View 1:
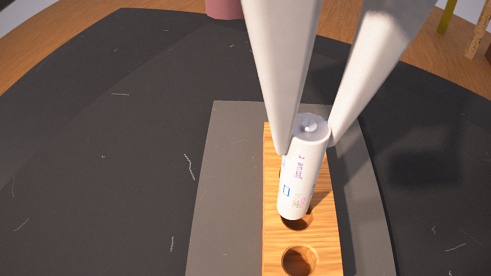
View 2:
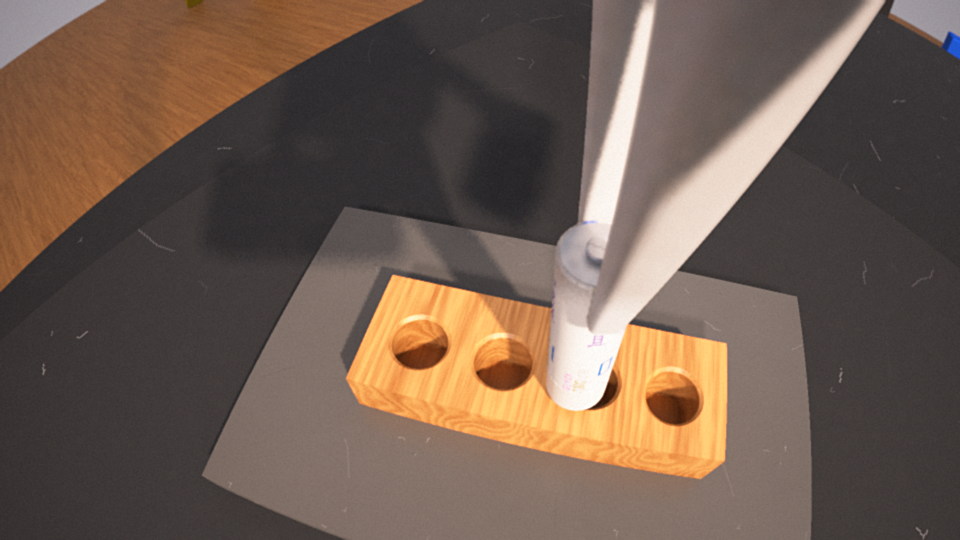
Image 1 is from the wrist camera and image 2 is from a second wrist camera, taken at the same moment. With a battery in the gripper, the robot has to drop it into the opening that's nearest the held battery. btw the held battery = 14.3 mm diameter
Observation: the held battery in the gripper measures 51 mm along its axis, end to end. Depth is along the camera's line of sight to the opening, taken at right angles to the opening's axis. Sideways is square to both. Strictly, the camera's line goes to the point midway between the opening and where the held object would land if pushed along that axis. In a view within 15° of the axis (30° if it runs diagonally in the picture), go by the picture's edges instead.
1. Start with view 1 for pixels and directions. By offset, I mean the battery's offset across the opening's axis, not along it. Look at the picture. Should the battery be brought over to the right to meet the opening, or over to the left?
right
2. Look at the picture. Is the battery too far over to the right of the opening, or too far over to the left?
left
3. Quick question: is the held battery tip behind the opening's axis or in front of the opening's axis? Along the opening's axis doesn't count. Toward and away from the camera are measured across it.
behind
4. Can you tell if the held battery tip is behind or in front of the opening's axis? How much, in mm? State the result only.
behind, 2.1 mm
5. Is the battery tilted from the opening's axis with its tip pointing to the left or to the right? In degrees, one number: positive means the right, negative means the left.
+3.7
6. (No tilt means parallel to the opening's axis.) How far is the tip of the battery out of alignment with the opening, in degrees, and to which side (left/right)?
3.7 degrees, right
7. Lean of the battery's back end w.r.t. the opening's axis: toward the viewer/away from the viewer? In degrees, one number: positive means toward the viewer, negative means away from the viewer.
-2.2
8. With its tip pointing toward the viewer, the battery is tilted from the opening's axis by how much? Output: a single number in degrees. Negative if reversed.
+2.2
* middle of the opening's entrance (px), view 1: (297, 214)
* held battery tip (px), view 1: (292, 206)
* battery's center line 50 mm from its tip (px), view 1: (308, 126)
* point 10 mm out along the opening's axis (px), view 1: (302, 205)
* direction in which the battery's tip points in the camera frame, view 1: [0.03, 0.70, 0.71]
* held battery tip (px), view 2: (575, 383)
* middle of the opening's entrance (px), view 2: (589, 379)
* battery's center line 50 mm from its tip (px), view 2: (601, 252)
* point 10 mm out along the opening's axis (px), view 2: (597, 360)
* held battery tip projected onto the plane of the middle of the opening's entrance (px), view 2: (574, 386)
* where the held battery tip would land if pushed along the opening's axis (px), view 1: (291, 208)
